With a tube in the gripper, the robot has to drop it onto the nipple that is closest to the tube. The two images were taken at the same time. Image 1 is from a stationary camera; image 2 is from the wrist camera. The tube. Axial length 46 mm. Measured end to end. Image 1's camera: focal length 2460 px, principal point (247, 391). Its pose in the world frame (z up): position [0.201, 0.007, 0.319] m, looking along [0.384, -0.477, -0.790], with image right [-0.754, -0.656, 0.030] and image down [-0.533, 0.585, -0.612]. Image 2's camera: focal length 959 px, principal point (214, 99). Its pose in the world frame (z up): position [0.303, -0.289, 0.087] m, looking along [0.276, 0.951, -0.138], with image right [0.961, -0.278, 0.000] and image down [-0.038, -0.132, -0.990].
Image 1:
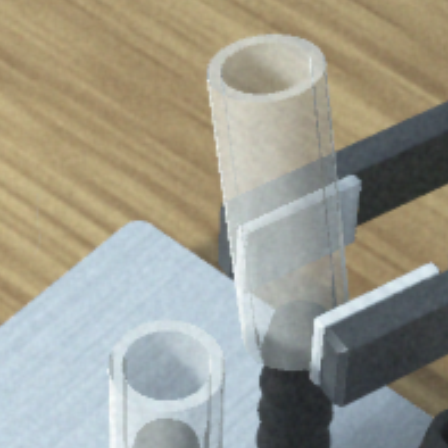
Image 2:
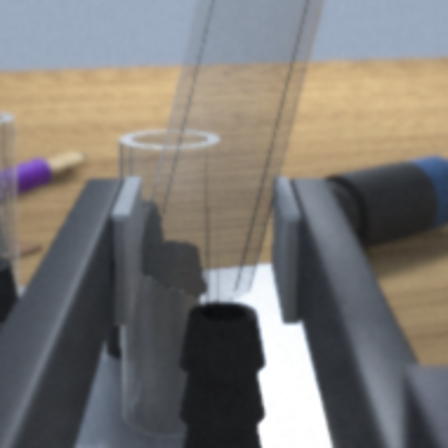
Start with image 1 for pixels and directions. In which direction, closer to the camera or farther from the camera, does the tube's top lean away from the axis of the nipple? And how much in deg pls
Farther, 10°
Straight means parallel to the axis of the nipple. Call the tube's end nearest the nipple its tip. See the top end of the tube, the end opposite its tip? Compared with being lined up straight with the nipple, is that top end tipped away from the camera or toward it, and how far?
Away from the camera, 10 degrees.
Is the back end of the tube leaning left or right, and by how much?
Left, 8°
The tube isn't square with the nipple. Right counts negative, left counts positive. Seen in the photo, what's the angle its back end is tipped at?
8°
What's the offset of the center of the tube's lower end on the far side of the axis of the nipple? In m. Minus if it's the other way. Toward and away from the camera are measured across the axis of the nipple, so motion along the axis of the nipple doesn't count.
-0.0053
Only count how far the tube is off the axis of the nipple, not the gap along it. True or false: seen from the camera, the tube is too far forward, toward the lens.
True
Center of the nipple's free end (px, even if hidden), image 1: (302, 323)
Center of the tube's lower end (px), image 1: (297, 336)
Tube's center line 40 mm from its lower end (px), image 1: (270, 105)
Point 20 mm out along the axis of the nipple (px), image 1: (308, 232)
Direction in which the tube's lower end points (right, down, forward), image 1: [0.10, 0.75, 0.66]
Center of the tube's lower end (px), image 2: (193, 276)
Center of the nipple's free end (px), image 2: (223, 312)
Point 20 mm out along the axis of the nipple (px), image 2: (223, 161)
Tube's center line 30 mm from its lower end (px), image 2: (246, 57)
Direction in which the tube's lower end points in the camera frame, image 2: [-0.23, 0.96, 0.13]
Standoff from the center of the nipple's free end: 0.0037 m
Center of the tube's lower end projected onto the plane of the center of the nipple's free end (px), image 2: (193, 303)
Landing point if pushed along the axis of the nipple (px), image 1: (296, 352)
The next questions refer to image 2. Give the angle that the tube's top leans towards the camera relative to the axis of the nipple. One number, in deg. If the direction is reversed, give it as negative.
0
